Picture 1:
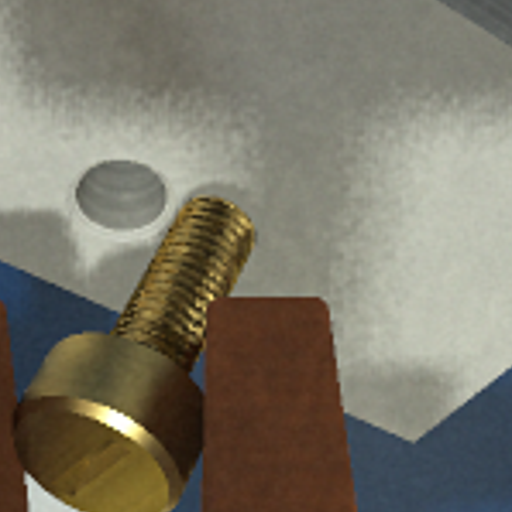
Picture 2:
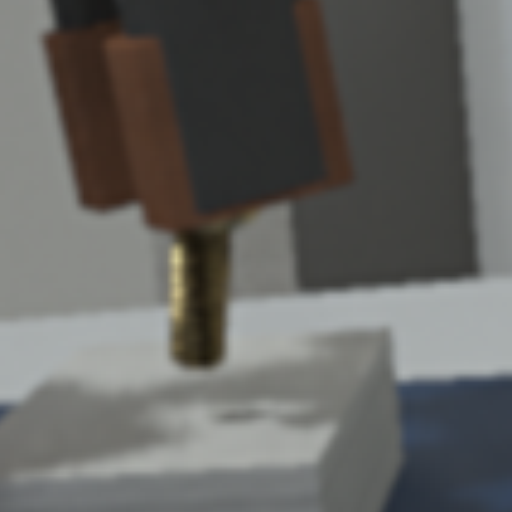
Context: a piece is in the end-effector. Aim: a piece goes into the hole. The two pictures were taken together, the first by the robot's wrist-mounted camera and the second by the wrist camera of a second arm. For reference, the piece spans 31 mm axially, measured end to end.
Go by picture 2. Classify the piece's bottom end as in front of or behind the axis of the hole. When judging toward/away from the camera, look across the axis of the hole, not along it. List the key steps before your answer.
Picture 2: tip at (197, 357), hole at (245, 411)
Picture 1: tip at (217, 226), hole at (121, 202)
Let g be the gap along the axis, d the offset away from picture 2's camera, and s the offset to the right in picture 2
s ≈ -5.7 mm
In picture 2 it looks 7.9 mm out along the axis: 0.97 g + 0.22 d = 7.9
In picture 1 it looks 9.3 mm across the axis (right is positive): 0.96 d - 0.29 s = 9.3
Solving: g = 6.3 mm, d = 8.0 mm
Answer: Behind
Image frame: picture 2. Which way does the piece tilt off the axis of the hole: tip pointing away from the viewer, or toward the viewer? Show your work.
If it were straight, the piece would be seen about 78° from end-on
It's seen about 60° from end-on
Its tail end leans 78 - 60 = 18° toward the viewer, so its tip points away from the viewer
Answer: Away
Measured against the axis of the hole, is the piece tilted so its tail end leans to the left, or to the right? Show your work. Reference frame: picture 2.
Tip at (197, 357)
10 mm back along its center line: (200, 292)
If it were straight, that would be at (190, 284)
The difference has a component of 9.7 px to the right
At about 7.5 px/mm, that's 9.7 / 7.5 = 1.3 mm
Its tail end leans asin(1.3 / 10) = 7° that way, so its tip points to the left
Answer: Right
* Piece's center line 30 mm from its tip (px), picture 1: (94, 459)
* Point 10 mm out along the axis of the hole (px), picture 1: (117, 271)
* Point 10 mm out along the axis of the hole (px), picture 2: (238, 337)
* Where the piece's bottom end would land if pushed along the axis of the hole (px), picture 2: (202, 402)
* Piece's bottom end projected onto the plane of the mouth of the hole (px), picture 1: (216, 184)
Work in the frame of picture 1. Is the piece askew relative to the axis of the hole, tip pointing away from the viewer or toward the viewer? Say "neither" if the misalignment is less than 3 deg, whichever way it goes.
neither
